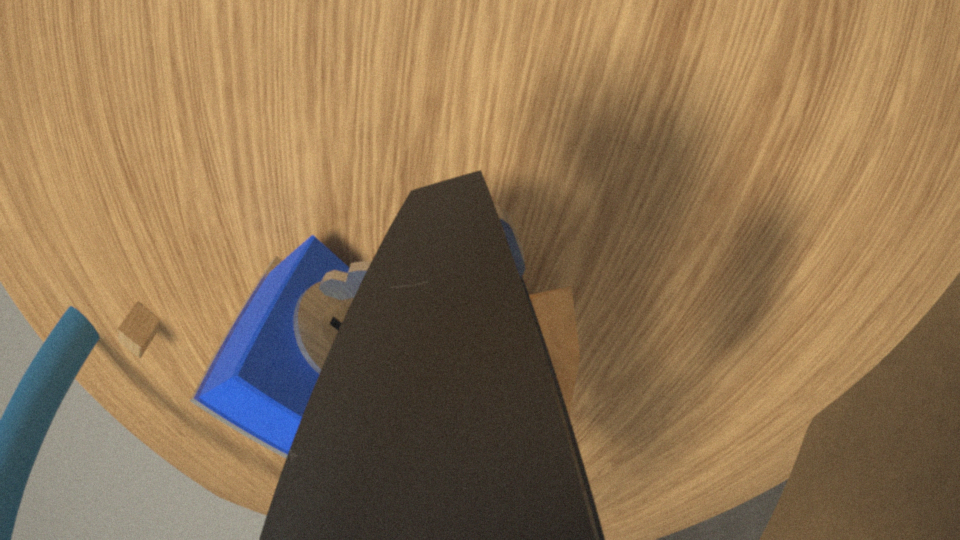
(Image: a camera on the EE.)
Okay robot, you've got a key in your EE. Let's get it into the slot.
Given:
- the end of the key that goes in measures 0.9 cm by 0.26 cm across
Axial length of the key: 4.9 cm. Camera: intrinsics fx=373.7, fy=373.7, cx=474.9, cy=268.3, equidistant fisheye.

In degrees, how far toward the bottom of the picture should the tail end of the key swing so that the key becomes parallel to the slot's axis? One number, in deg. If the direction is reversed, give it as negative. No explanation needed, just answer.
-15

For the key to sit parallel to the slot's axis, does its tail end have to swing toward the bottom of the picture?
no

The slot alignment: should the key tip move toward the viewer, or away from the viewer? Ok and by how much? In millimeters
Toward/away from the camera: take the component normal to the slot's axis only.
away, 8 mm

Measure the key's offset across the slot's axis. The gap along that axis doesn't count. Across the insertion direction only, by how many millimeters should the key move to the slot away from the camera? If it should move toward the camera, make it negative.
+8 mm

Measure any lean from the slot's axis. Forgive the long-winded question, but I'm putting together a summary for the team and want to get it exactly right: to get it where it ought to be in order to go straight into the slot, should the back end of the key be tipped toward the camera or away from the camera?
Toward

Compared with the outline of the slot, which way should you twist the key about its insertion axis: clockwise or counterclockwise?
Twist it clockwise.

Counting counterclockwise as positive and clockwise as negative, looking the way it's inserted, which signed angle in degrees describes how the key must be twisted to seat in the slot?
-9°

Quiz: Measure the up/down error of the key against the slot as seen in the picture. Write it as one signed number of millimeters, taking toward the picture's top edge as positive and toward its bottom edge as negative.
+12 mm

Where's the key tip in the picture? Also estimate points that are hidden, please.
(323, 287)

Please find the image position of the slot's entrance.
(343, 329)

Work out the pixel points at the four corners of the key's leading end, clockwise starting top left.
(321, 280), (327, 286), (325, 295), (318, 288)

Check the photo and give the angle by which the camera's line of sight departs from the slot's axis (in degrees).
42 degrees

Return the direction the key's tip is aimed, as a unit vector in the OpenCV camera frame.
[-0.95, 0.21, 0.24]

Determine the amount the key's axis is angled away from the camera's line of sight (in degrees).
53 degrees

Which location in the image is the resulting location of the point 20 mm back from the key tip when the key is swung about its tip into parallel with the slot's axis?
(375, 252)

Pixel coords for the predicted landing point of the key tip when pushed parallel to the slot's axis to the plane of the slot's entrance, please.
(301, 302)

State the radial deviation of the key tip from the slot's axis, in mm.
15 mm
